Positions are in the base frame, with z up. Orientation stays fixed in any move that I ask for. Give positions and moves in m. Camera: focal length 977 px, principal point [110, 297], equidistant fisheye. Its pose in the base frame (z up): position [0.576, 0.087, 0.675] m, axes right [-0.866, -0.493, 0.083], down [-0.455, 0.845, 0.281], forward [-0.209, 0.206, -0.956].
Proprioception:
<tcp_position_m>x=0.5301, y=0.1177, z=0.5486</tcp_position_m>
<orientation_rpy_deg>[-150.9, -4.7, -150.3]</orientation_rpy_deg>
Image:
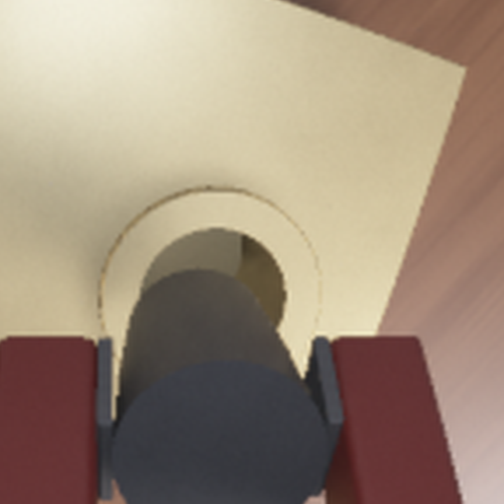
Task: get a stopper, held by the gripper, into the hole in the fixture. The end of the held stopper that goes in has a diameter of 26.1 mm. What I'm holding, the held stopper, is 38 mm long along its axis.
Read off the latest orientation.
[-150.9, -4.7, -150.3]
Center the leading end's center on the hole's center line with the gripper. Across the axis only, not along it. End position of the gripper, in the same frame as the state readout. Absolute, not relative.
x=0.5253, y=0.1144, z=0.5486
